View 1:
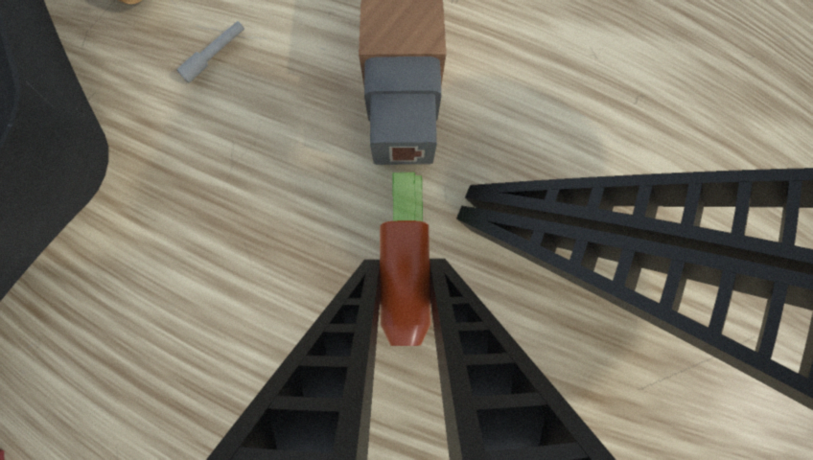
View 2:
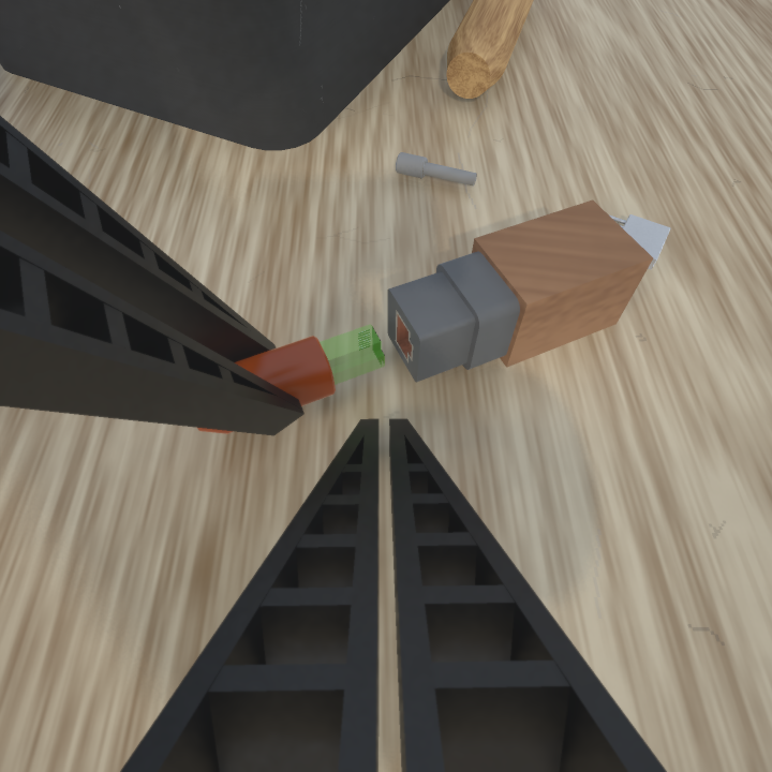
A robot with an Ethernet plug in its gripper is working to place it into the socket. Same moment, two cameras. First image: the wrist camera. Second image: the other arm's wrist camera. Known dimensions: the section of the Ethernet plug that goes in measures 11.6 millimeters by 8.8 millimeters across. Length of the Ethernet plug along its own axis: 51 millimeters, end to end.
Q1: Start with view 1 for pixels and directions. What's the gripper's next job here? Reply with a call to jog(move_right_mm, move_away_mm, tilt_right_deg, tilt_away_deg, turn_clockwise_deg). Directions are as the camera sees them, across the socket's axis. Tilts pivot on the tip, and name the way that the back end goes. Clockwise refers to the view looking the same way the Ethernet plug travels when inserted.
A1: jog(0.0, 0.1, 0, 0, 0)
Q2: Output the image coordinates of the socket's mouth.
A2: (403, 154)
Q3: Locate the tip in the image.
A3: (403, 177)
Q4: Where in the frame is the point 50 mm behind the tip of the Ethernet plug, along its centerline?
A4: (405, 342)
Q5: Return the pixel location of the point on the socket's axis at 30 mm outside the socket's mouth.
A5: (404, 249)
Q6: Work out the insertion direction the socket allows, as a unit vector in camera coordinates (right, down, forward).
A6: [-0.01, -0.98, 0.18]
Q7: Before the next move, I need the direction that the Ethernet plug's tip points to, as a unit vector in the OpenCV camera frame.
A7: [-0.01, -0.98, 0.18]
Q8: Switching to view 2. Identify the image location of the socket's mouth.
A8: (402, 336)
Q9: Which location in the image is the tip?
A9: (376, 345)
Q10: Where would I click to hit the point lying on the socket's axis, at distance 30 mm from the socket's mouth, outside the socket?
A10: (299, 373)
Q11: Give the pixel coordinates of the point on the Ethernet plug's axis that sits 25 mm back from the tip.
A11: (289, 377)
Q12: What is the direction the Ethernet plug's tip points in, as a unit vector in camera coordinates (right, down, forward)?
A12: [0.91, -0.35, 0.23]
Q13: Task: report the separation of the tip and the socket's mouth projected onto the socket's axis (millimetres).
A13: 7.8 mm
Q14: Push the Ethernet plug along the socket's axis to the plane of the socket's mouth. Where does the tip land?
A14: (402, 336)
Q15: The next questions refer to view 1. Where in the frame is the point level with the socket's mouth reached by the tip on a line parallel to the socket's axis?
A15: (403, 153)
